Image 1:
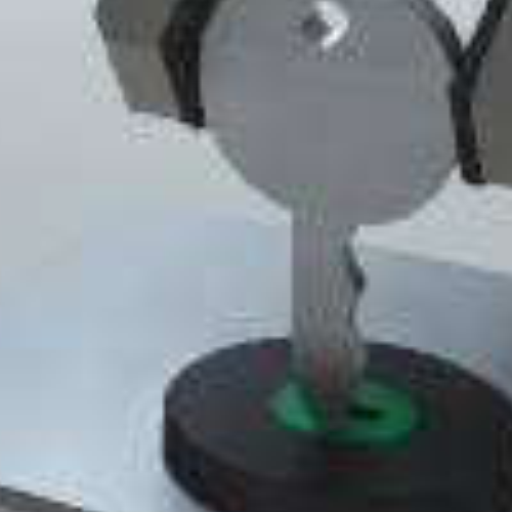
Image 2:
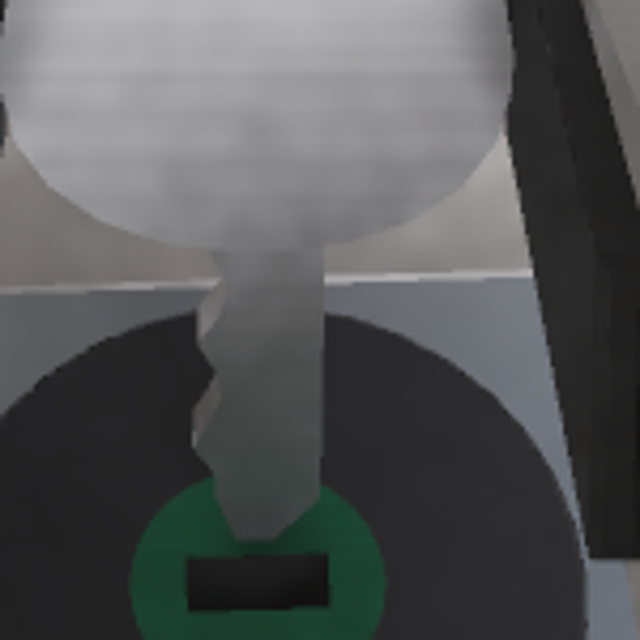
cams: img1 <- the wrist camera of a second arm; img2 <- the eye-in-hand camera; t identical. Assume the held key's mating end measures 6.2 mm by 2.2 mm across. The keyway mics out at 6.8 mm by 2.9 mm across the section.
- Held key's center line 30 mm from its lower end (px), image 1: (333, 107)
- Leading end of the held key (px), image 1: (332, 419)
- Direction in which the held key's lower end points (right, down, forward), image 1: [0.08, 0.90, 0.44]
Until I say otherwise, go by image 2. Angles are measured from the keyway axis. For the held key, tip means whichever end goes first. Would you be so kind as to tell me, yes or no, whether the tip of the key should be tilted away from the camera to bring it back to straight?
Yes
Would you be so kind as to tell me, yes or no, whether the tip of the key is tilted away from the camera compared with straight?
No
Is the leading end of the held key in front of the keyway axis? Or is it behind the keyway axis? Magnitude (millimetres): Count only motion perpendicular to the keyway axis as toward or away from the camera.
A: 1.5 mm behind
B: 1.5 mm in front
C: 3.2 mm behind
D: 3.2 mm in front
C
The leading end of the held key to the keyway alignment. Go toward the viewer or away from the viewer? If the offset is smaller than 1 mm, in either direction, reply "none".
Toward
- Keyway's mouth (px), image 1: (344, 409)
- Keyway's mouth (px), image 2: (257, 583)
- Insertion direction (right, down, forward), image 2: [0.00, 0.68, 0.73]
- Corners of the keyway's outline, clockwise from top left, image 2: (185, 558), (327, 553), (330, 608), (187, 613)
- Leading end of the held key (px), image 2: (254, 520)
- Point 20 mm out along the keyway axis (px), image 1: (361, 194)
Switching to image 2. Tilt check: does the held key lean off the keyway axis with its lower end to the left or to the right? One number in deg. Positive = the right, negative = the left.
0
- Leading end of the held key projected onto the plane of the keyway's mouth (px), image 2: (254, 523)
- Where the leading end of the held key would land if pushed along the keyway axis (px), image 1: (331, 423)
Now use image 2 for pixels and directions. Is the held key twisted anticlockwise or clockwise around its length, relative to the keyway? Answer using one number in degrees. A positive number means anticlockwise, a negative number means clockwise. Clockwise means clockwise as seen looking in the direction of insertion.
-2
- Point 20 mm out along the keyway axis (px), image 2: (258, 358)
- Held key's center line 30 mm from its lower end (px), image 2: (255, 69)
